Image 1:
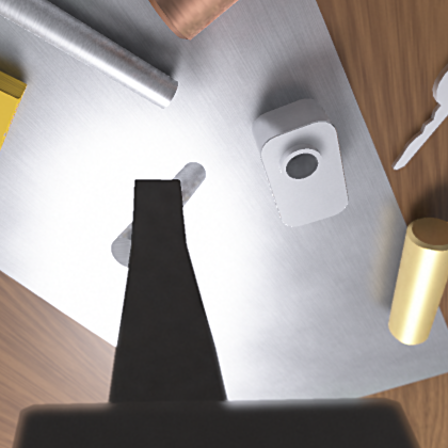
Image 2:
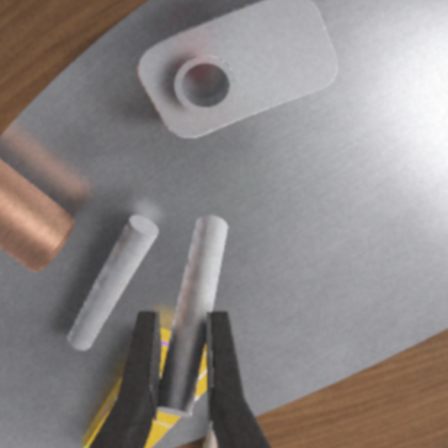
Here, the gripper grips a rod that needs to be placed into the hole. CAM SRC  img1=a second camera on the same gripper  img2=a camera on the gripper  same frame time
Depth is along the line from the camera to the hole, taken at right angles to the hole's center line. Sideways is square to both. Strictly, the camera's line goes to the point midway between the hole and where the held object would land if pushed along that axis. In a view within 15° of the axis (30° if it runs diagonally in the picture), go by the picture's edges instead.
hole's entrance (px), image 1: [301, 166]
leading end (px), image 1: [194, 173]
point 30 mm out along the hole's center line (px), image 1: [326, 216]
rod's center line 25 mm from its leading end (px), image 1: [171, 199]
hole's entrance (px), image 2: [205, 85]
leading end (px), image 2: [211, 225]
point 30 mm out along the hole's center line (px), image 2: [209, 107]
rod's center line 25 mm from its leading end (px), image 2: [197, 294]
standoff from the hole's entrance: 2.4 mm
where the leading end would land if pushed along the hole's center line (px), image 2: [211, 221]
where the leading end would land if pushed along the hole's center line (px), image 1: [193, 169]
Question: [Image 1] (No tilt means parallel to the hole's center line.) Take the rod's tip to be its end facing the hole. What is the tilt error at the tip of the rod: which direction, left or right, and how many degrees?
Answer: Right, 18°
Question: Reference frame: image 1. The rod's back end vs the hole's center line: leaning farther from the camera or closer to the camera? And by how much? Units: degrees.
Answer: 21 deg closer
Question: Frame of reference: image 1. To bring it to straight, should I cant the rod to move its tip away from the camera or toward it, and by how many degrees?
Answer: Tip toward the camera, 21°
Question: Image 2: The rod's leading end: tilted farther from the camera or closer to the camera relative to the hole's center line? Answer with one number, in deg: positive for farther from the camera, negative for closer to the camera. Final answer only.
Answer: -24
